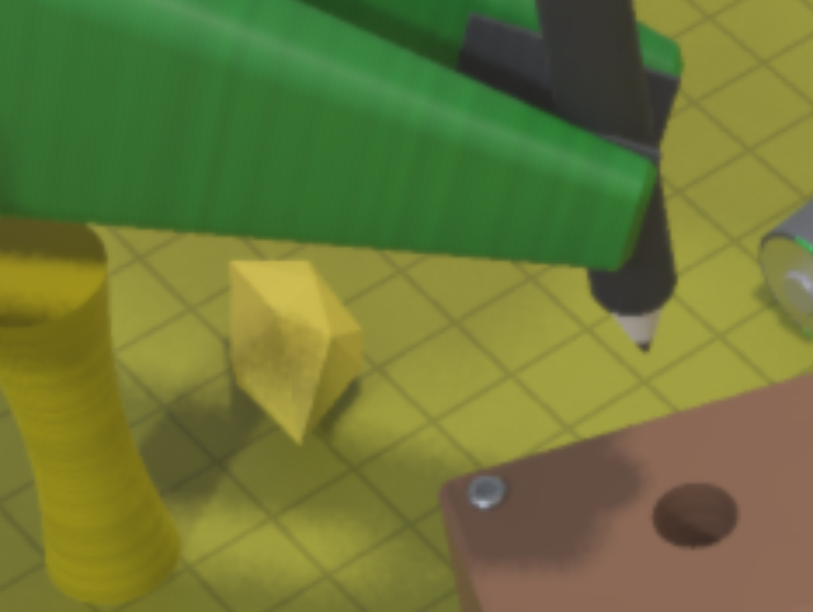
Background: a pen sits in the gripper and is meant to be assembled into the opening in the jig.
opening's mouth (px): (695, 515)
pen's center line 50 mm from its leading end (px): (594, 62)
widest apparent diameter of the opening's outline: 86 px
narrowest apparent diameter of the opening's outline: 65 px
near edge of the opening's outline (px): (699, 548)
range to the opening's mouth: 45.3 cm
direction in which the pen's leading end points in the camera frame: [-0.02, 0.52, 0.85]
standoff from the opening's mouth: 29.4 mm
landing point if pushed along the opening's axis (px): (665, 513)
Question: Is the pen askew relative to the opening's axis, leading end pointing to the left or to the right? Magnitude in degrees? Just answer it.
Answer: right, 2°
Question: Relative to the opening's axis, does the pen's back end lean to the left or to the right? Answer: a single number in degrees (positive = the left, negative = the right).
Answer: 2
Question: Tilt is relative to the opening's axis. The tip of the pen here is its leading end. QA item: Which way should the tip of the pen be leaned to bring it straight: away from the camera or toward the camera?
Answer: The tip should be leaned 6° toward the camera.
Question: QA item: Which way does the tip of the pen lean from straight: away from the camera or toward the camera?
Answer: The tip leans 6° away from the camera.
